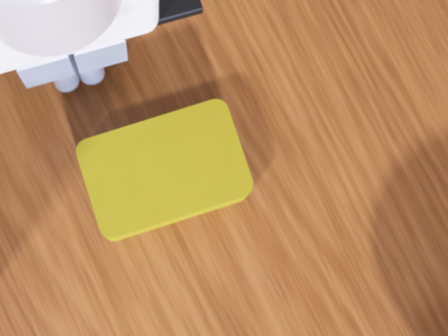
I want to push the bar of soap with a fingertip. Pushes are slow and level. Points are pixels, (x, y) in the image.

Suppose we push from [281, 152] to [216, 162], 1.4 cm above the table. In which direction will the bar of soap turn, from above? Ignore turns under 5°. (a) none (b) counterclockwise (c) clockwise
a
